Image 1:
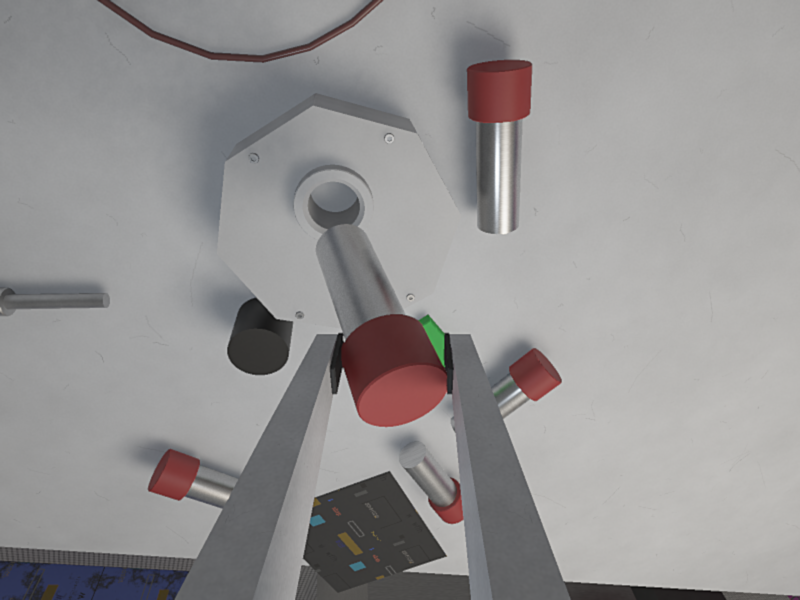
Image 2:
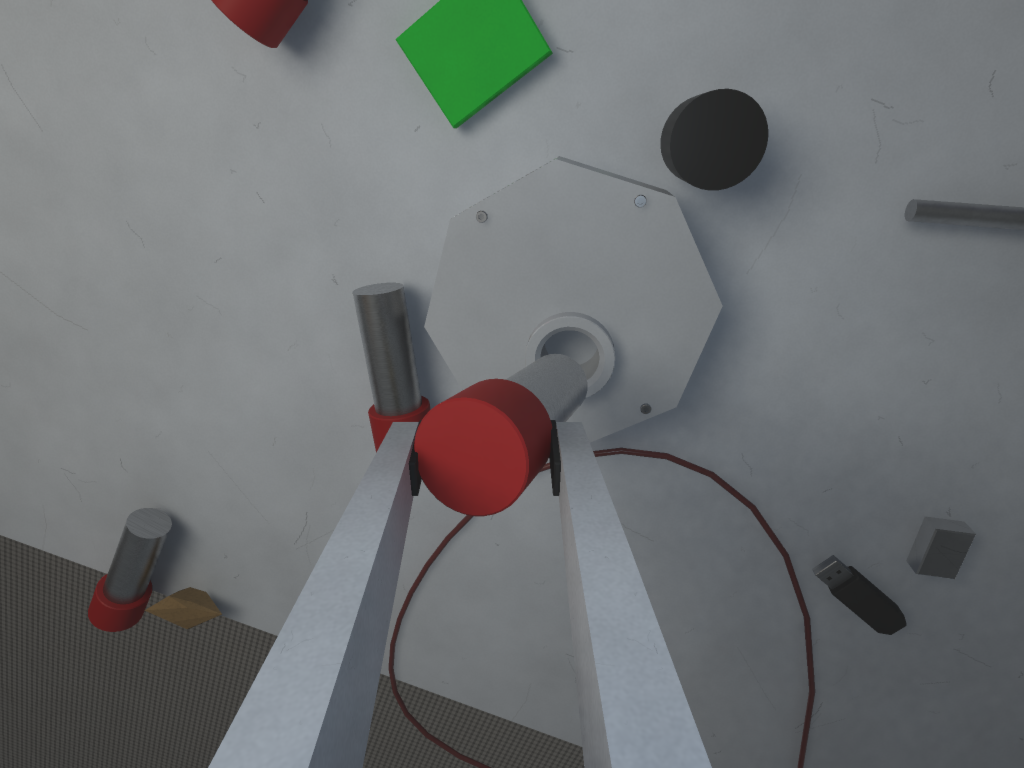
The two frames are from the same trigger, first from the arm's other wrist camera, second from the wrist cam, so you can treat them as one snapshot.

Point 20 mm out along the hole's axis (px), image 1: [333, 228]

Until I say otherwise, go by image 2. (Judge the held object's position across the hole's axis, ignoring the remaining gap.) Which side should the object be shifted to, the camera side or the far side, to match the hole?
The far side, 2.7 mm.

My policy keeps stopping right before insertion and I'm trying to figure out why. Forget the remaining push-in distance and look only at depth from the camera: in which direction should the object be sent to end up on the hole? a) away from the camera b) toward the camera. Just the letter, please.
a
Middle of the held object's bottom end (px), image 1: [342, 247]
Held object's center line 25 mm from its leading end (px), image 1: [359, 289]

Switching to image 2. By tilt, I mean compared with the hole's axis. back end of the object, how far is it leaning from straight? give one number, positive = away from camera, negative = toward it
-8.4°

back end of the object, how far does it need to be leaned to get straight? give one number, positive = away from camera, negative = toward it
+8.4°

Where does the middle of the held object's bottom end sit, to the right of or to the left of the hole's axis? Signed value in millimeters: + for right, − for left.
-3.5

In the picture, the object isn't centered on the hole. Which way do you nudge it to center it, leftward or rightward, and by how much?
Rightward, 3.5 mm
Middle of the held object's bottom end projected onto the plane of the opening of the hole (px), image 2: [561, 352]
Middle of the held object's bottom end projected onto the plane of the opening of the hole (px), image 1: [342, 214]
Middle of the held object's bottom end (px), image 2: [556, 384]
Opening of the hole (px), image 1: [334, 208]

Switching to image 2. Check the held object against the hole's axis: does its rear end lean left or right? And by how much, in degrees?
13.0° left
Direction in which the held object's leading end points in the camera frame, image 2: [0.33, -0.21, 0.92]
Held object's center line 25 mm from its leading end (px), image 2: [534, 403]
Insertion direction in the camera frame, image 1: [-0.12, -0.54, 0.83]
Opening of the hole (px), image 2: [569, 360]
